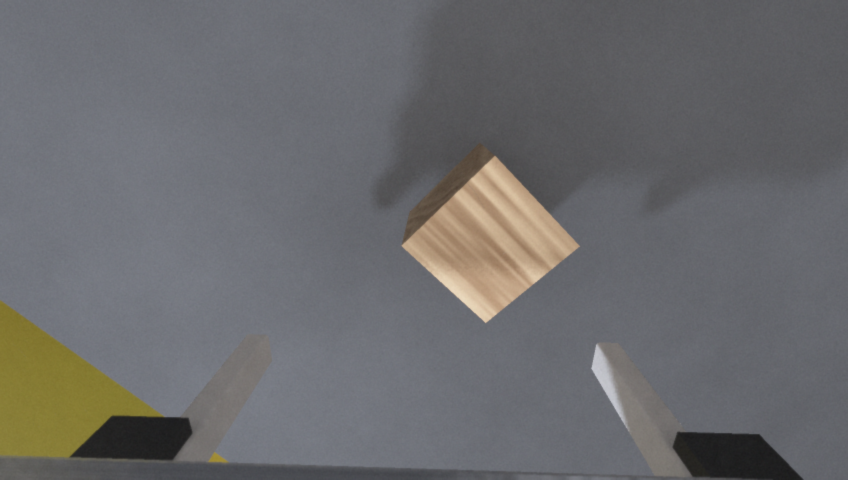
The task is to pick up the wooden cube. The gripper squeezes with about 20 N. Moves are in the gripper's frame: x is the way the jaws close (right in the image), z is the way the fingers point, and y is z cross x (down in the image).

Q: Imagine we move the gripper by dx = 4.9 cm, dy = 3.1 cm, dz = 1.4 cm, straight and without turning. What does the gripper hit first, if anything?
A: Nothing

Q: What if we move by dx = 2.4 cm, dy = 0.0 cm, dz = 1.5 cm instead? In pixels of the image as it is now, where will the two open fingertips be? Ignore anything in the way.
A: (352, 325) and (645, 332)

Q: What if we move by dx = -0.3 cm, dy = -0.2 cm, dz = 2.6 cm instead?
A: (288, 303) and (559, 309)

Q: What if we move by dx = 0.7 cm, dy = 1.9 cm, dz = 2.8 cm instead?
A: (321, 346) and (576, 352)

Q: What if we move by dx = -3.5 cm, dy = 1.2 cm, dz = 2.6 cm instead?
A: (215, 332) and (475, 338)

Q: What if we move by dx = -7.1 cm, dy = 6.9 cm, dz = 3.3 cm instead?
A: (169, 424) and (389, 431)

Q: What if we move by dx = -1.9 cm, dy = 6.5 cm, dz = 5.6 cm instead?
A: (295, 384) and (494, 390)

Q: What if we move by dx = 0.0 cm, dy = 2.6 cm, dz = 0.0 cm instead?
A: (280, 409) and (581, 418)
